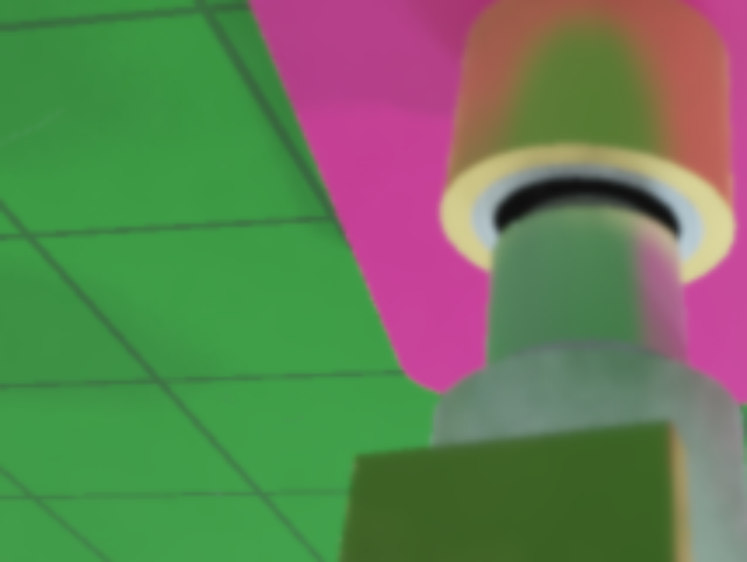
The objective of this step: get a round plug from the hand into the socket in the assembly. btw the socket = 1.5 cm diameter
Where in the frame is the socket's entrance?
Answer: (586, 226)

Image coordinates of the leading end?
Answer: (585, 232)

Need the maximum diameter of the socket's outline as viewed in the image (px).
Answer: 190 px

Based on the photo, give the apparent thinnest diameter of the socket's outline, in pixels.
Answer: 97 px

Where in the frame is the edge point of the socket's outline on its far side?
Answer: (584, 272)

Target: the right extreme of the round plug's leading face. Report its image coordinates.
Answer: (650, 233)

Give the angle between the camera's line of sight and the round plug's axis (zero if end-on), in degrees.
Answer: 60°

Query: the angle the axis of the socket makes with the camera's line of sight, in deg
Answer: 62°

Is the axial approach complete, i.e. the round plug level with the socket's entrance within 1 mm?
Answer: Yes

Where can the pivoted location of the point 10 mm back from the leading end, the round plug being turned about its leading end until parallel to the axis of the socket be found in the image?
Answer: (578, 366)

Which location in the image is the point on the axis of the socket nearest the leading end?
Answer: (586, 232)

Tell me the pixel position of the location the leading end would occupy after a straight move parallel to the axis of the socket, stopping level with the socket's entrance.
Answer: (585, 226)

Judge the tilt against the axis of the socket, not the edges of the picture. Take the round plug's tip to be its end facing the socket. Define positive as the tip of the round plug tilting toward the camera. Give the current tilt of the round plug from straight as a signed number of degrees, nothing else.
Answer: -2

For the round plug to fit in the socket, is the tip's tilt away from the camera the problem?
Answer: Yes

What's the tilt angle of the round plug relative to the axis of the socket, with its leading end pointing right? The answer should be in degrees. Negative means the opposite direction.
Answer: -4

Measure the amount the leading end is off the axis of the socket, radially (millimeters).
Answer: 0.1 mm
